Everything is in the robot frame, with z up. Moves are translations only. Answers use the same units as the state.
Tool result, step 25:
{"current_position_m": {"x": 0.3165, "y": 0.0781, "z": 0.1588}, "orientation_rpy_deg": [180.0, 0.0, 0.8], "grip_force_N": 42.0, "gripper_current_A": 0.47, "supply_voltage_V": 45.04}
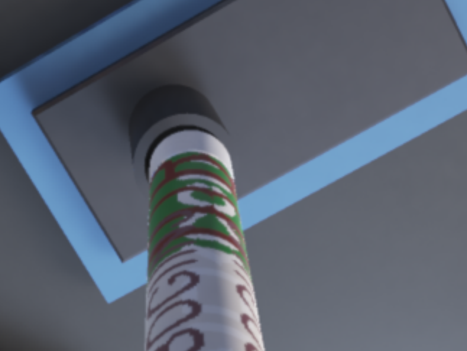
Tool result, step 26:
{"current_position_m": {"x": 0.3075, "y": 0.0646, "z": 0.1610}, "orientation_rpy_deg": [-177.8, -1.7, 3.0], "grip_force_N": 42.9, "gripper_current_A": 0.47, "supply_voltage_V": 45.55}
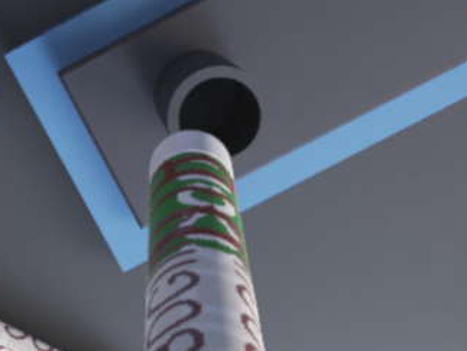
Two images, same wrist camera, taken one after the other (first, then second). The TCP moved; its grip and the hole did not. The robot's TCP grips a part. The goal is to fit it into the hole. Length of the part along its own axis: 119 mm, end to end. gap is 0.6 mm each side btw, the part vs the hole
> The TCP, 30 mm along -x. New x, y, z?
{"x": 0.2775, "y": 0.0646, "z": 0.1610}
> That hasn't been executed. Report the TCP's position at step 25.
{"x": 0.3165, "y": 0.0781, "z": 0.1588}
